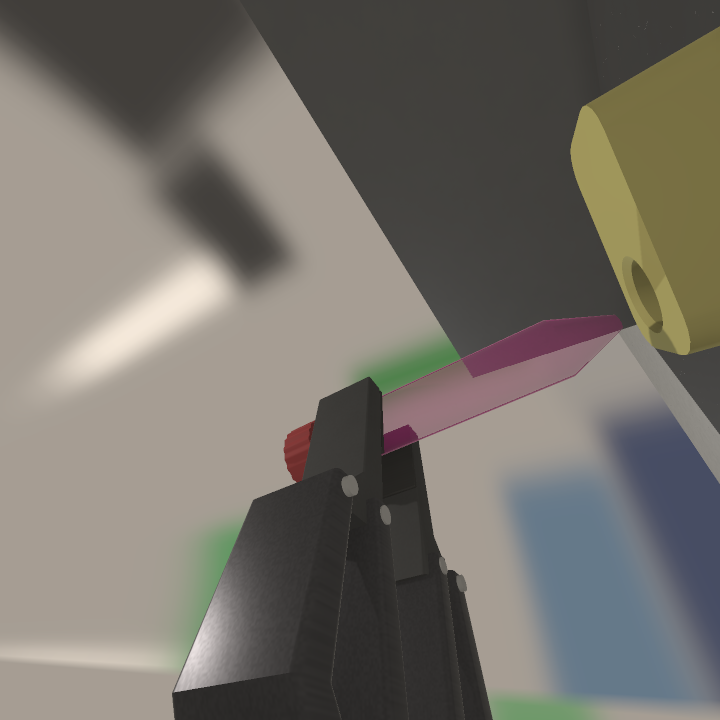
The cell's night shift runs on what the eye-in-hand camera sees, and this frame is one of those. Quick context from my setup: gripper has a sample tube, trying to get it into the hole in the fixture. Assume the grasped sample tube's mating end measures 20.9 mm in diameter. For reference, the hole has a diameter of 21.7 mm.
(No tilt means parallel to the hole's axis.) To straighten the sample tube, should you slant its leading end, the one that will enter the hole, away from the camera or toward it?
toward
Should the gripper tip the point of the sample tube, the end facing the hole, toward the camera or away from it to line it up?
Toward the camera
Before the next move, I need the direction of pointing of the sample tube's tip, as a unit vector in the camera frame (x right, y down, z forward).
[0.86, -0.44, -0.28]
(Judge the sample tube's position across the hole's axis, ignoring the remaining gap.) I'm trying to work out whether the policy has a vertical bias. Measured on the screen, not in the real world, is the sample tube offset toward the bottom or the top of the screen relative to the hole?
Bottom
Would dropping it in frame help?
No
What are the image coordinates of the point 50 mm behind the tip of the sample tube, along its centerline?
(470, 386)
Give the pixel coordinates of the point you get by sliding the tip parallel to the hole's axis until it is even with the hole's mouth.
(647, 311)
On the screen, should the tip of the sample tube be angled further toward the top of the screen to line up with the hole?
No
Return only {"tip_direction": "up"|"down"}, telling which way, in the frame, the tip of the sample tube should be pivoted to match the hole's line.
{"tip_direction": "down"}
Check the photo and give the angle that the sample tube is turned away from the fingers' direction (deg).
88 degrees
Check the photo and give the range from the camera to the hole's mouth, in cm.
13.7 cm
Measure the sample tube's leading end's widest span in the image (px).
17 px
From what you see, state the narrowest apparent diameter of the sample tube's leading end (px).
6 px
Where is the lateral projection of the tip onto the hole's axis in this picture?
(610, 305)
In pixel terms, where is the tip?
(617, 322)
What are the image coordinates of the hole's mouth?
(640, 294)
